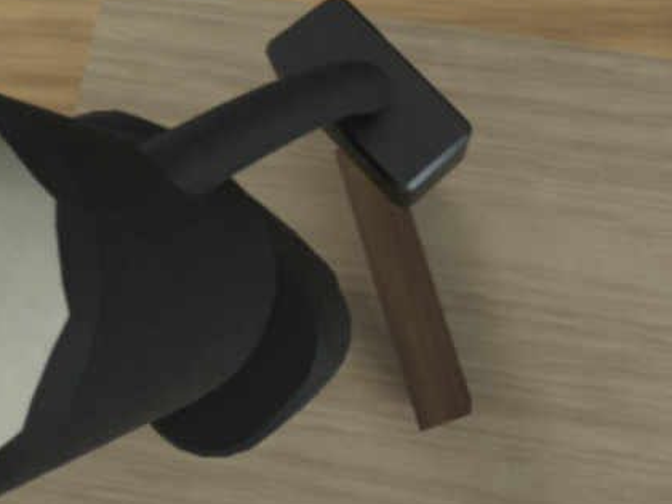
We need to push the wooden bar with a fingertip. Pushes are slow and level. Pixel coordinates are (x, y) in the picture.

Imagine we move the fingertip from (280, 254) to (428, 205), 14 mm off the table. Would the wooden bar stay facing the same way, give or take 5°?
No.

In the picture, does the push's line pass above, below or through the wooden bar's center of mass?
Above it

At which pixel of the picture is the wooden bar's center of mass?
(404, 278)
